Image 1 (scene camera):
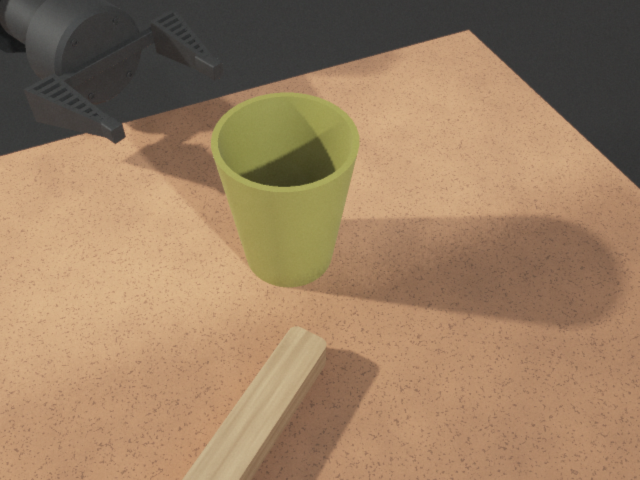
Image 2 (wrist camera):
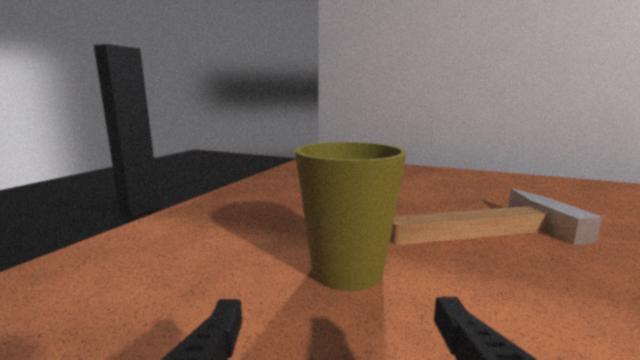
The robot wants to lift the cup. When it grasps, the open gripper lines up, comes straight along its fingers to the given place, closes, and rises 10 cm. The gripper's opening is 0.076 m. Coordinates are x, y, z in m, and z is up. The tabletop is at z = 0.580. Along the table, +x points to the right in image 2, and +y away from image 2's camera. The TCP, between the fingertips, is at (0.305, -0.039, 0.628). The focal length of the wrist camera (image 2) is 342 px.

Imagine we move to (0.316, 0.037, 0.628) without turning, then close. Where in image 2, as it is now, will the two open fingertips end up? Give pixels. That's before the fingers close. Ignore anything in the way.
(286, 233) and (410, 232)

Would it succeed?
No.

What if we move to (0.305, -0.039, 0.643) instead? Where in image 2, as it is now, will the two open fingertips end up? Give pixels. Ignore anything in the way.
(239, 277) and (437, 275)

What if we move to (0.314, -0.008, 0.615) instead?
(276, 295) and (429, 294)

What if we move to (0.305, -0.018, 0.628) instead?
(252, 281) and (418, 280)
